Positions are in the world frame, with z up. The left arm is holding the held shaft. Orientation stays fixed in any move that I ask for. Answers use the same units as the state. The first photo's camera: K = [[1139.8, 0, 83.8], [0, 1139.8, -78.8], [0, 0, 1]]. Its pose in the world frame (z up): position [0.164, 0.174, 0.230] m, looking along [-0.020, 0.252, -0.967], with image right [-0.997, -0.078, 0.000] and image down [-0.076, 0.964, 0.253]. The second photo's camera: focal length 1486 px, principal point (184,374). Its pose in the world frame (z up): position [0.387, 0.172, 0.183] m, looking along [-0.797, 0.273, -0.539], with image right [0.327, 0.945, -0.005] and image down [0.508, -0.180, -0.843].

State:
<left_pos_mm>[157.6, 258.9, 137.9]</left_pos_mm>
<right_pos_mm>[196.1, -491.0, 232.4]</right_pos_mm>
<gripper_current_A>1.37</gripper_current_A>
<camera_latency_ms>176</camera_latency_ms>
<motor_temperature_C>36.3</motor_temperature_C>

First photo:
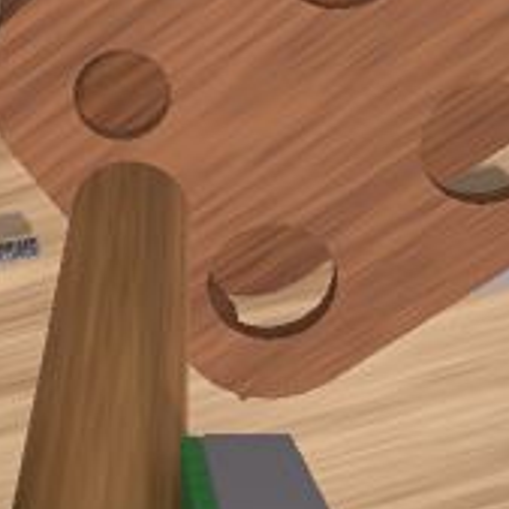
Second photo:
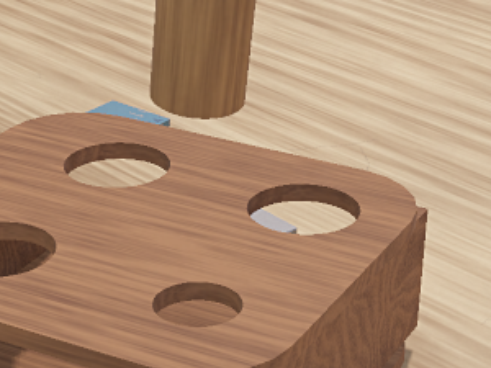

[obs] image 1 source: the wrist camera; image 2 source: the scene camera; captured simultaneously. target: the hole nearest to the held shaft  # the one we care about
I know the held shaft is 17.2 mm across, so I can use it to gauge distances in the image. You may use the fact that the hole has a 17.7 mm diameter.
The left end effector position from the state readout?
[157.6, 258.9, 137.9]
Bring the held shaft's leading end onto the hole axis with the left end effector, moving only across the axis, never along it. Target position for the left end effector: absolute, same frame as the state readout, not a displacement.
[157.6, 258.9, 137.9]
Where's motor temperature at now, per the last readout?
36.3 C
